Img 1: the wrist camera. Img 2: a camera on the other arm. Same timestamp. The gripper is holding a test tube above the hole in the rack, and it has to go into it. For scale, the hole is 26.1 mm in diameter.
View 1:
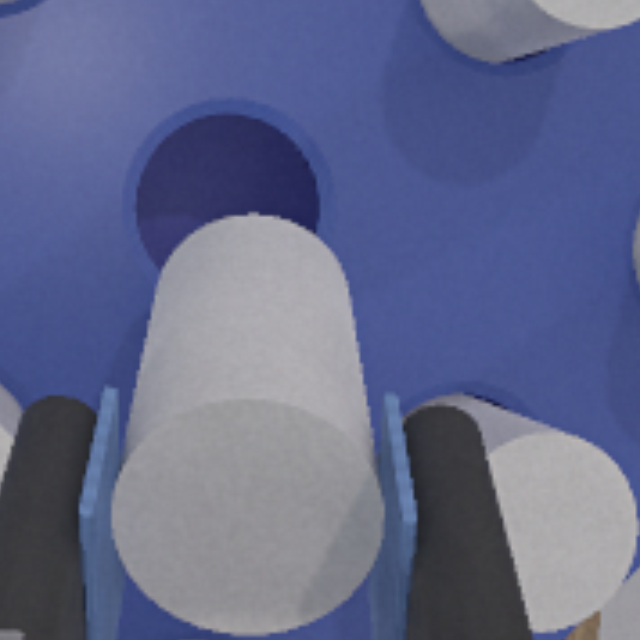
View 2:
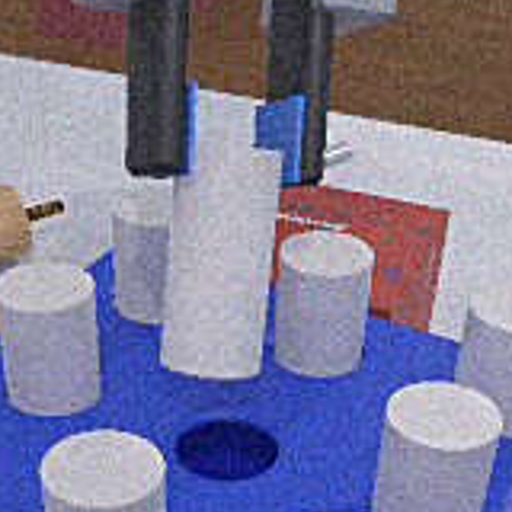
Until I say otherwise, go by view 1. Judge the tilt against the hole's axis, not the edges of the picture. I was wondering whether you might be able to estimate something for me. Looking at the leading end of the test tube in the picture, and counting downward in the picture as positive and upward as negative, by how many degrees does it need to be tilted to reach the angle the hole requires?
+18°
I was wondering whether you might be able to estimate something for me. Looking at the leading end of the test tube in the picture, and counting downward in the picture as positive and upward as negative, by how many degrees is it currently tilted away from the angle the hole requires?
-18°
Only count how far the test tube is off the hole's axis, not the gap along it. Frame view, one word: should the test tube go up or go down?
up
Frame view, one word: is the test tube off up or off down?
down
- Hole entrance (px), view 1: [230, 207]
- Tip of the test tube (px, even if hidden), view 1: [252, 303]
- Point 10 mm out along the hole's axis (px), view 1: [244, 207]
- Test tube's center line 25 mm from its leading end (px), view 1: [250, 390]
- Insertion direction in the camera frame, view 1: [-0.18, -0.04, 0.98]
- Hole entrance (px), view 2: [226, 444]
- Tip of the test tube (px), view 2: [209, 369]
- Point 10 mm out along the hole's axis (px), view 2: [227, 411]
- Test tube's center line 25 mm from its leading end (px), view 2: [219, 265]
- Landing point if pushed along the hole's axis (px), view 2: [208, 417]
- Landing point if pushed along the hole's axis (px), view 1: [232, 296]
